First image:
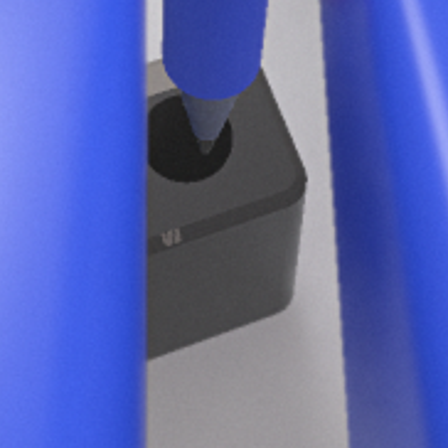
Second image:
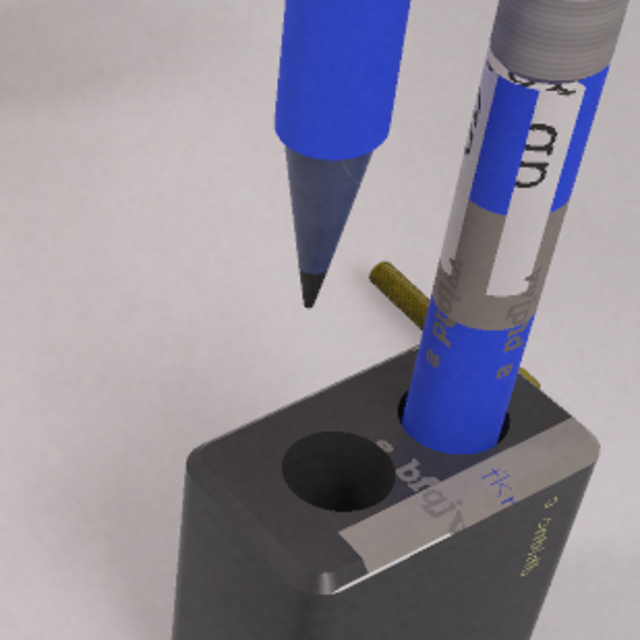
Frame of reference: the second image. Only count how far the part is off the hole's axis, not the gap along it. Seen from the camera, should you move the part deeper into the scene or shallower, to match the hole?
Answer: Shallower
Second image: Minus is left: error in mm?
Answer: -5.6 mm
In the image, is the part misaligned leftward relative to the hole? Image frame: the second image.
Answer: Yes
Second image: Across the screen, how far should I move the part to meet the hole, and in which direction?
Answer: 5.6 mm to the right
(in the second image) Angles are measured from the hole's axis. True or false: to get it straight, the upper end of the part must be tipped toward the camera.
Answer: False
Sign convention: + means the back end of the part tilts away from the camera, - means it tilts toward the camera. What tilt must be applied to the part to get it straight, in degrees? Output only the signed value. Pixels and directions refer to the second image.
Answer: +2.8
